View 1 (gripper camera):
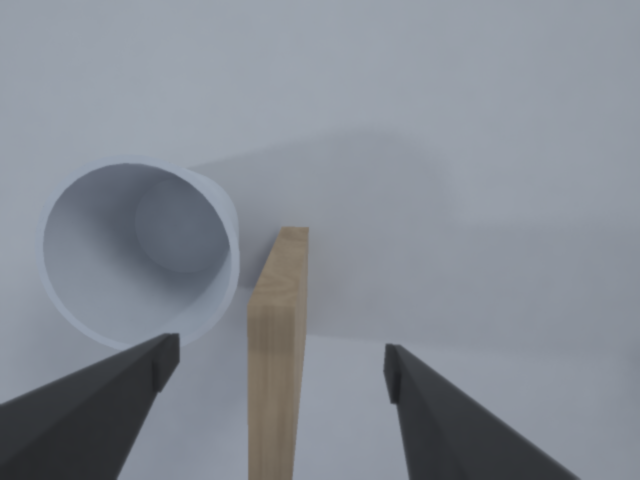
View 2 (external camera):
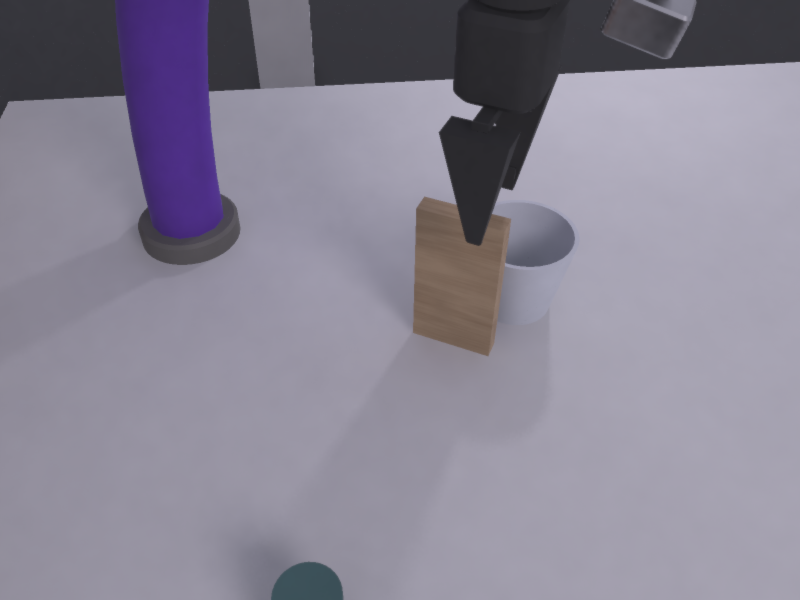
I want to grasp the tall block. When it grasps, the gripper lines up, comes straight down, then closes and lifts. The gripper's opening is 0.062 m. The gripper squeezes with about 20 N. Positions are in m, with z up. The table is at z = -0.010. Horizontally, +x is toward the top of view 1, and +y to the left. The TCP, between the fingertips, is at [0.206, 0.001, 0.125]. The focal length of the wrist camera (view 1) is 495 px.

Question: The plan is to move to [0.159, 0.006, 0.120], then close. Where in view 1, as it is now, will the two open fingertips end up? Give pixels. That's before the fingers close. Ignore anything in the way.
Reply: [181, 470] and [365, 479]

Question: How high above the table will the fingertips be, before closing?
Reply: 0.130 m

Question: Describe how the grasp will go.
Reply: The fingers miss it, and close on air.

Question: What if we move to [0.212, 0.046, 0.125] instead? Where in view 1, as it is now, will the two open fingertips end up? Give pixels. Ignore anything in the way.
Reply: [31, 330] and [235, 340]

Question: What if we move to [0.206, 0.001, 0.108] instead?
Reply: [195, 324] and [378, 333]

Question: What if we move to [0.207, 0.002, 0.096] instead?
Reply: [203, 309] and [374, 317]

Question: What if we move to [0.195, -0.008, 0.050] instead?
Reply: [249, 298] and [385, 305]

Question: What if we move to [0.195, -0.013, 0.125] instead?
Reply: [230, 381] and [431, 391]

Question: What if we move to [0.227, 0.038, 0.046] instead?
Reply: [146, 227] and [283, 234]

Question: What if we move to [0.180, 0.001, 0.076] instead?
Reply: [218, 355] and [368, 363]

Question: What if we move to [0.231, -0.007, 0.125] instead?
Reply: [202, 271] and [414, 281]
